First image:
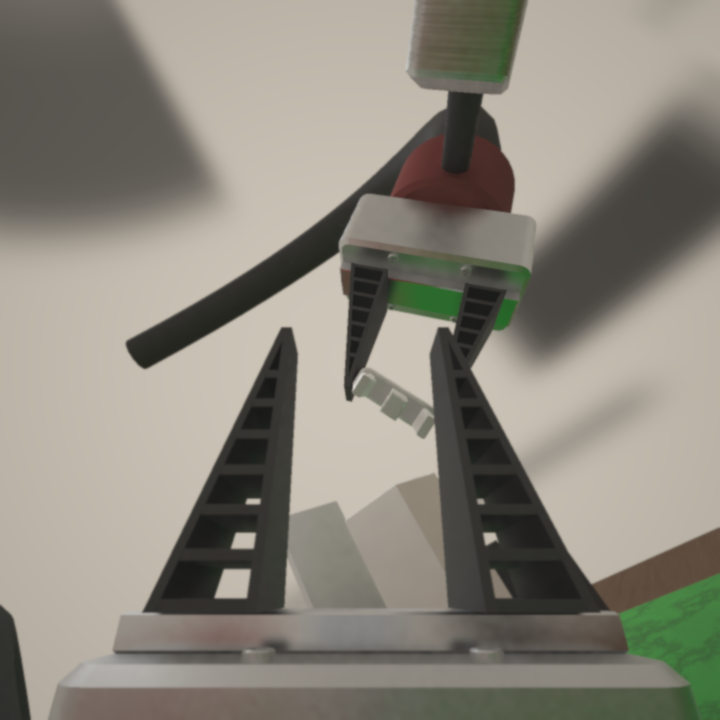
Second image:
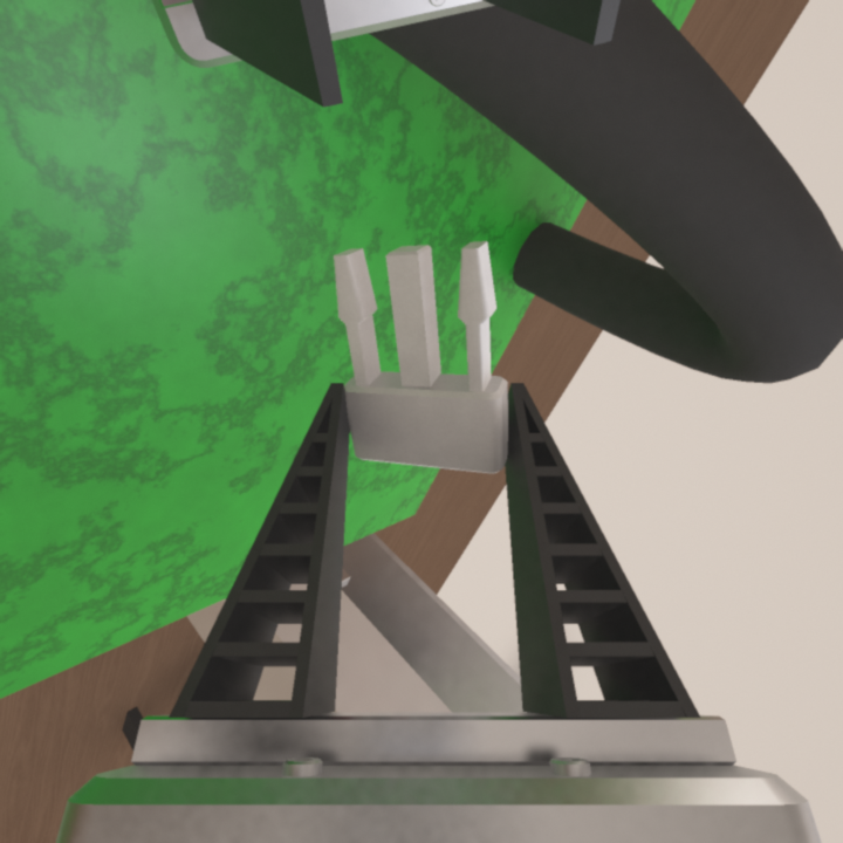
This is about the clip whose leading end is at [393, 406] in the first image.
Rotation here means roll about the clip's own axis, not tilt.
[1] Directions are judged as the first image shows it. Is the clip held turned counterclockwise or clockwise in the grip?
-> clockwise

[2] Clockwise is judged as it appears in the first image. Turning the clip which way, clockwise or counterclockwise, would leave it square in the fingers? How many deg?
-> 19 degrees counterclockwise

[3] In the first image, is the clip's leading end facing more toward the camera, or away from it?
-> toward
